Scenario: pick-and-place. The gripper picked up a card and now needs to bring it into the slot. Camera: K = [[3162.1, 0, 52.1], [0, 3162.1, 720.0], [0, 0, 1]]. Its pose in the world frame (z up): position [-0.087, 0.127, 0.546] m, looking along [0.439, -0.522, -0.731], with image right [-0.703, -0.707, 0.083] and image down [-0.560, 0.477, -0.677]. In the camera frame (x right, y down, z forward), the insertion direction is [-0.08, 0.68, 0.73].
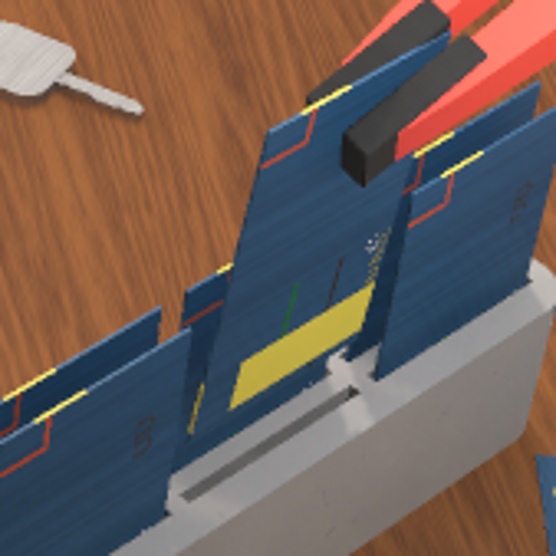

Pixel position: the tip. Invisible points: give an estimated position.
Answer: [273, 390]

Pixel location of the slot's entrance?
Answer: [271, 442]

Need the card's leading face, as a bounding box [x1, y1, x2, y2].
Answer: [190, 340, 352, 442]

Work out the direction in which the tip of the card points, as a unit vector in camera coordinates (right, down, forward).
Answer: [-0.15, 0.63, 0.77]

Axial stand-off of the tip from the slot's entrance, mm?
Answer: 16.2 mm

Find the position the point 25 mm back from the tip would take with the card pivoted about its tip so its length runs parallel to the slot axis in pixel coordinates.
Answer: [289, 300]

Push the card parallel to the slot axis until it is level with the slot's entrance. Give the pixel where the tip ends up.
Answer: [263, 446]

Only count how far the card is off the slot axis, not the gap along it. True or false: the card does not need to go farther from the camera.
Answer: False

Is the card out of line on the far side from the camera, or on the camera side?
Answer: On the camera side, 1.6 mm.

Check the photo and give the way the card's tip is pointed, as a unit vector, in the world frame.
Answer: [0.09, 0.00, -1.00]

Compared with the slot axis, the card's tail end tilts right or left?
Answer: right

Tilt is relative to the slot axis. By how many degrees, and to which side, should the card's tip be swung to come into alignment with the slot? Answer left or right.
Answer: 4.3 degrees, right

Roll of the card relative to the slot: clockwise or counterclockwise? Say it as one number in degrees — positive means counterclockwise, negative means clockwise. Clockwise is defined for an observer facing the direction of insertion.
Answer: -0.2

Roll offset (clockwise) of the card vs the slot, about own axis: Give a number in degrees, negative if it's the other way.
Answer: 0.2

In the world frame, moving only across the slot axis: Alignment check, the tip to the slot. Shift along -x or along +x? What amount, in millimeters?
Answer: 0.4 mm -x

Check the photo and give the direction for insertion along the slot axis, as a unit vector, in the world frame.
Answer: [0.00, 0.00, -1.00]

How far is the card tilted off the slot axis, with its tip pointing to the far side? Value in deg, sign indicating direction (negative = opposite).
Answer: 2.9

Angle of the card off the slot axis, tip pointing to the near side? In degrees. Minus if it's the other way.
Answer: -2.9

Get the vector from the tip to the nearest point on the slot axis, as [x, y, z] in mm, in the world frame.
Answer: [-0.4, -2.3, 0.0]
